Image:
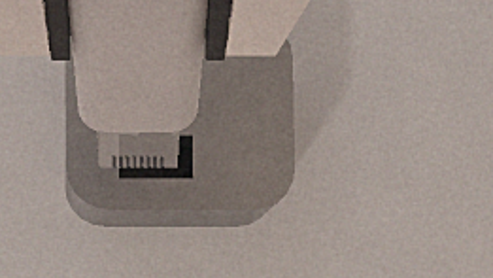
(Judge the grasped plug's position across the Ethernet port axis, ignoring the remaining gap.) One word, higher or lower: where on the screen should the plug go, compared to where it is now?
higher
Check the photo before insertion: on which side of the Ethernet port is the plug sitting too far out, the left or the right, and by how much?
The left, 4.5 mm
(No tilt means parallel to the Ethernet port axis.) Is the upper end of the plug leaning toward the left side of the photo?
Yes
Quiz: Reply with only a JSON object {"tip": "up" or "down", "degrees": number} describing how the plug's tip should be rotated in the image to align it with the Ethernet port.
{"tip": "up", "degrees": 15}
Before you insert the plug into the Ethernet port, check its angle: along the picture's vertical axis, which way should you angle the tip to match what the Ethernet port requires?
Up
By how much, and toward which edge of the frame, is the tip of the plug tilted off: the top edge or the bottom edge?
15° toward the bottom edge
